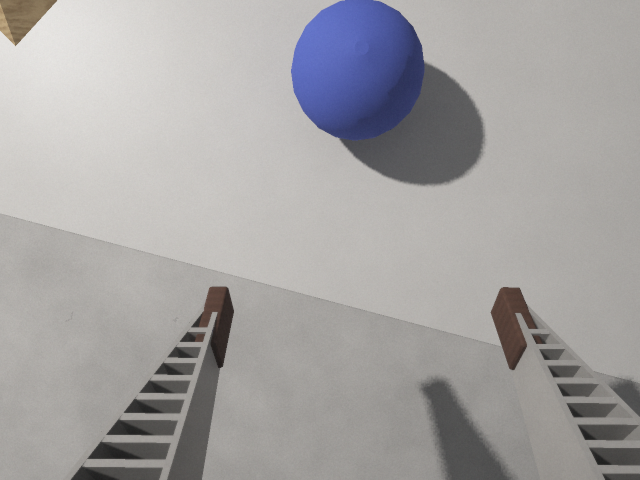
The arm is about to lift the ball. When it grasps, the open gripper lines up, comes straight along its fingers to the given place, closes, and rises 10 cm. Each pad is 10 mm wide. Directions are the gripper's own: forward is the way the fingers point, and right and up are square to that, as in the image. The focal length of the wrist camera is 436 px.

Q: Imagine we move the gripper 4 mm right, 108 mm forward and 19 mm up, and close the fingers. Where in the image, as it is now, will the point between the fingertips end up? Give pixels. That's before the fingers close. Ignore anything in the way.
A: [360, 93]

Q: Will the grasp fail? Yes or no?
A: No
